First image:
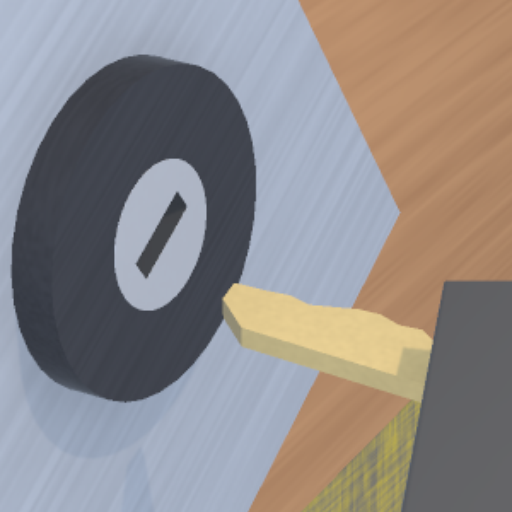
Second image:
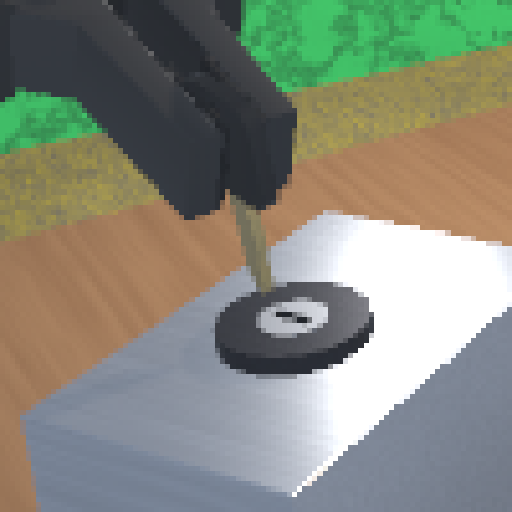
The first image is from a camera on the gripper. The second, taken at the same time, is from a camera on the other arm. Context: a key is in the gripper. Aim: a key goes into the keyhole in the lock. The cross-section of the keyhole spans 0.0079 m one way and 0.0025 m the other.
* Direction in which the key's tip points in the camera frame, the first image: [-0.95, -0.29, 0.10]
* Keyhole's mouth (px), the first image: [161, 234]

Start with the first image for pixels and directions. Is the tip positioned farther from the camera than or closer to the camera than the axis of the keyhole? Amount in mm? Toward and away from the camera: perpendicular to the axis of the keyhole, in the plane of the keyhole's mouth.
Farther, 1.4 mm

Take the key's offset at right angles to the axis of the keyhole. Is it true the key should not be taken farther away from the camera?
Yes
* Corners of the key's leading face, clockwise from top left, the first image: [234, 282], [234, 301], [223, 317], [222, 298]
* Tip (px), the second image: [266, 287]
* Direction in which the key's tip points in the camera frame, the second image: [0.12, 0.86, 0.49]
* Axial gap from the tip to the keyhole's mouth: 7.2 mm

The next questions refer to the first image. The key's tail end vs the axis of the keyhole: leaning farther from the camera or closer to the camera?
Farther

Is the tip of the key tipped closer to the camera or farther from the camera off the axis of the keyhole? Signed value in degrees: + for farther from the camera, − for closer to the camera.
-11
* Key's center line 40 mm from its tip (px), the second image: [222, 108]
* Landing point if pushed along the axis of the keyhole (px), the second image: [270, 321]

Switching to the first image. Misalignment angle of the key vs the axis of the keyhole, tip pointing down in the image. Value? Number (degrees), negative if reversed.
-3
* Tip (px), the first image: [228, 300]
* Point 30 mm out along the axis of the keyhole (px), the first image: [468, 313]
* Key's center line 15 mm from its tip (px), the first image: [389, 350]
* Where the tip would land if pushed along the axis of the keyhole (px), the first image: [158, 281]
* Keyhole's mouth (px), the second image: [293, 317]
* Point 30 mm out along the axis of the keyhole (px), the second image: [275, 173]

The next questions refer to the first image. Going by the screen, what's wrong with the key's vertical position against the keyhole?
It's low

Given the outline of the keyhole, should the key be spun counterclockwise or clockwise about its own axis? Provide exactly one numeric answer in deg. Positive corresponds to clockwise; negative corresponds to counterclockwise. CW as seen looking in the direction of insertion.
-21

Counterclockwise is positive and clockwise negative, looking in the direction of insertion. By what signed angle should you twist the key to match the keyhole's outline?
+21°

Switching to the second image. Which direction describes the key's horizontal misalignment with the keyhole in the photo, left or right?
Left
